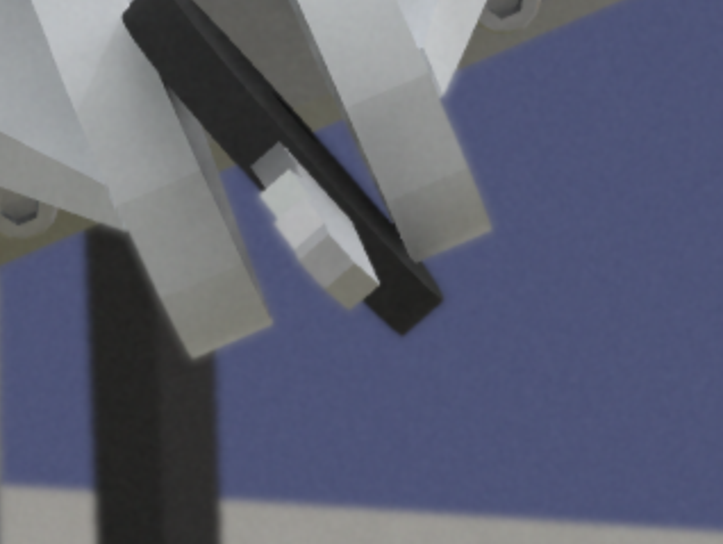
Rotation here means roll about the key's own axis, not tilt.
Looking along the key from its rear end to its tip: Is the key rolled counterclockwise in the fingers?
no

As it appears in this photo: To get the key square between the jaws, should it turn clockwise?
yes

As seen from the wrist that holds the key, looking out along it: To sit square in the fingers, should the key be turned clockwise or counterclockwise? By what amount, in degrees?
counterclockwise, 18°
